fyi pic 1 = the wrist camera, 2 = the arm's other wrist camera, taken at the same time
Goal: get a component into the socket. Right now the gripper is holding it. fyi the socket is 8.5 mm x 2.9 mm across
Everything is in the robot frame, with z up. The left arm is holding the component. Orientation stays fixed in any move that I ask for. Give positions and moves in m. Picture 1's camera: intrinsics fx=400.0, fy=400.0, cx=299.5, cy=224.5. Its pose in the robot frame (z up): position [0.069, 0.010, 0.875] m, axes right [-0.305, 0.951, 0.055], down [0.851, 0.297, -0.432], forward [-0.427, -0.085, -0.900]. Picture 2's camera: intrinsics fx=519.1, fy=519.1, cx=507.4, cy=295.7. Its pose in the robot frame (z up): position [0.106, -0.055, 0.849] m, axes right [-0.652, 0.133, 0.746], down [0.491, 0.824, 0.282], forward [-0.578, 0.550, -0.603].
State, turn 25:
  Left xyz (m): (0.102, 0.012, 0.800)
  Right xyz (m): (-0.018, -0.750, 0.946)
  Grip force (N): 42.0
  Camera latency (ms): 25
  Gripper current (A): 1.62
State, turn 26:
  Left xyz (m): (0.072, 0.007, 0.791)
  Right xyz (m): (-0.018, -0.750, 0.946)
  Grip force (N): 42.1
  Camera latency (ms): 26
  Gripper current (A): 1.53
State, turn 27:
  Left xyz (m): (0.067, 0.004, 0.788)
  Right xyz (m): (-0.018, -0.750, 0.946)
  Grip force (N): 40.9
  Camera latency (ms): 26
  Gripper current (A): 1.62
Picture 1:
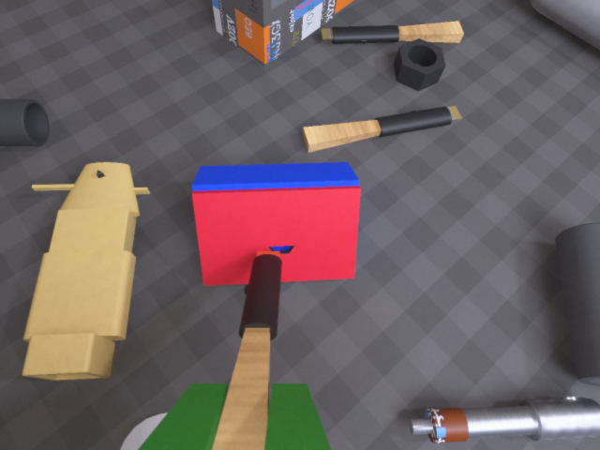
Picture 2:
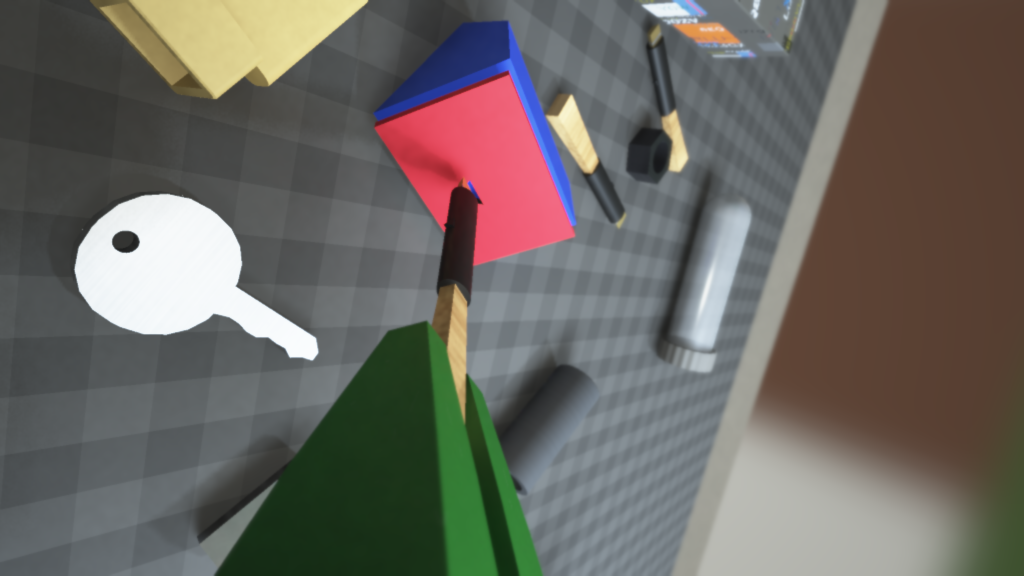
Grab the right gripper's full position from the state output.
(-0.018, -0.750, 0.946)
